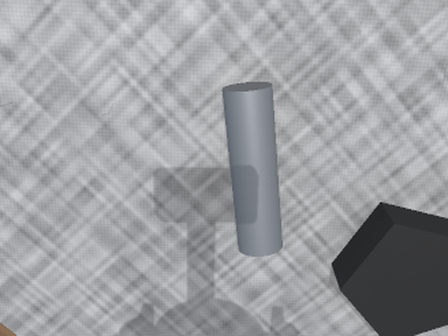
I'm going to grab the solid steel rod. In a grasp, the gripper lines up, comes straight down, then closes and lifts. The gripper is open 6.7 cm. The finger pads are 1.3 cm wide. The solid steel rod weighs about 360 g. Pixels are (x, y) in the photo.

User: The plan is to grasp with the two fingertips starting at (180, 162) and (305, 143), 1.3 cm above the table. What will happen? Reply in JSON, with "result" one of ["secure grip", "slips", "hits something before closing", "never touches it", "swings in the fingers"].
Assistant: {"result": "secure grip"}
